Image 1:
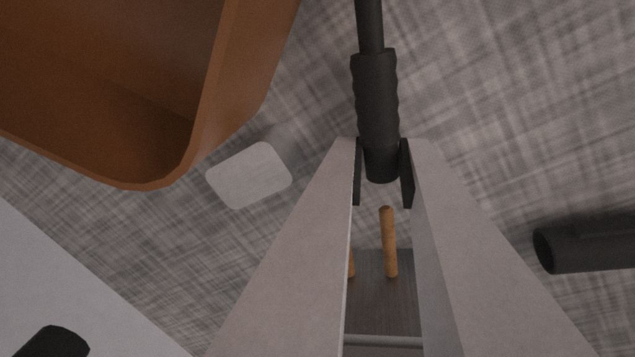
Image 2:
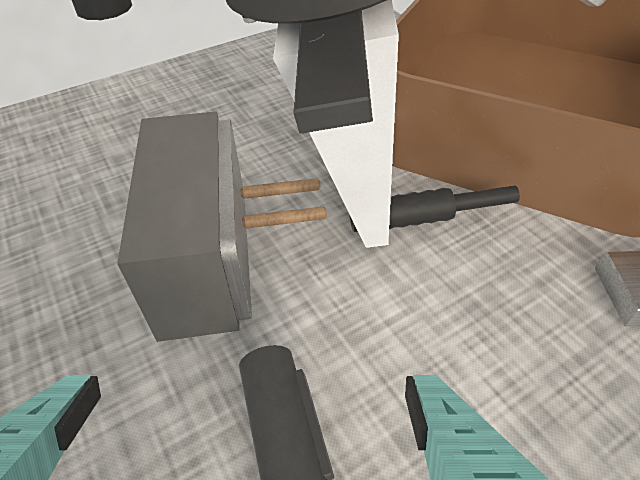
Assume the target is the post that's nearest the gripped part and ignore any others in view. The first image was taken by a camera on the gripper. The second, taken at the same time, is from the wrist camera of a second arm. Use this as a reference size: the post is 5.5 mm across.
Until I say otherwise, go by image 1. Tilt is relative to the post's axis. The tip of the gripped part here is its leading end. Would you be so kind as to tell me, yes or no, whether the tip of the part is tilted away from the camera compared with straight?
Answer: Yes
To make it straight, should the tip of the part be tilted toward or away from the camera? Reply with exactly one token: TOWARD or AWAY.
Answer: TOWARD
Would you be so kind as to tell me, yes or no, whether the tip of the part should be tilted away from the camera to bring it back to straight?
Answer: No
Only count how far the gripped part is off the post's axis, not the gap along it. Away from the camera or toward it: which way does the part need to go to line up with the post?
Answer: toward
